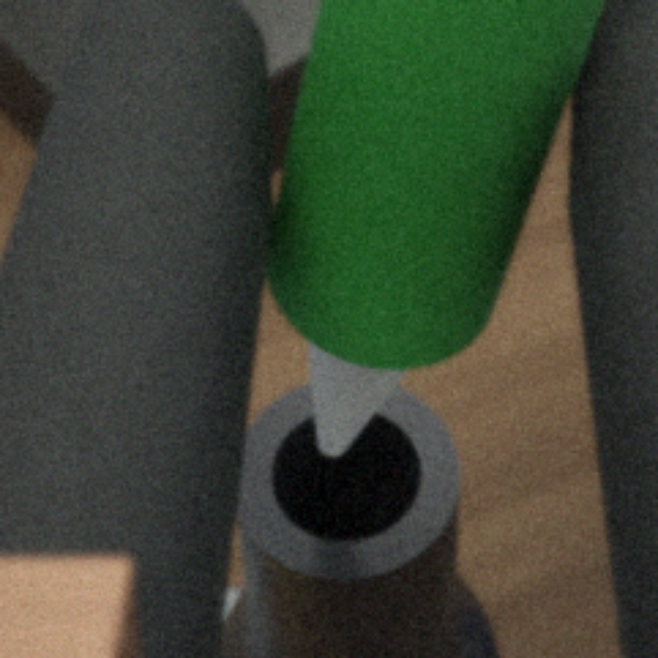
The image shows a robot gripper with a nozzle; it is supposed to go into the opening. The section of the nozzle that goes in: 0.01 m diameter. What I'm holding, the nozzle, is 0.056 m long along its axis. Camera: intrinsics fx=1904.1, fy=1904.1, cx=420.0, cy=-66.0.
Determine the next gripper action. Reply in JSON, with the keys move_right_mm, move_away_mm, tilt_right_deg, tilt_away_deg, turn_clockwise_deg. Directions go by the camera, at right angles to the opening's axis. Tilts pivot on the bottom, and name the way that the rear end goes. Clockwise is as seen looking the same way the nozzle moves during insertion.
{"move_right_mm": 0.9, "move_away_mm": 0.4, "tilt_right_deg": -11, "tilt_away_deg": -1, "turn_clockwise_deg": 0}
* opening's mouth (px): (346, 473)
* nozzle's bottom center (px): (332, 443)
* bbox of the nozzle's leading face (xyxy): [318, 431, 346, 456]
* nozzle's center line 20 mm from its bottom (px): (383, 263)
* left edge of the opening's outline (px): (271, 478)
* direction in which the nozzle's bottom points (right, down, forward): [-0.19, 0.73, 0.65]
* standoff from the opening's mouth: 4.6 mm
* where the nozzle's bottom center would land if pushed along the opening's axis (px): (334, 478)
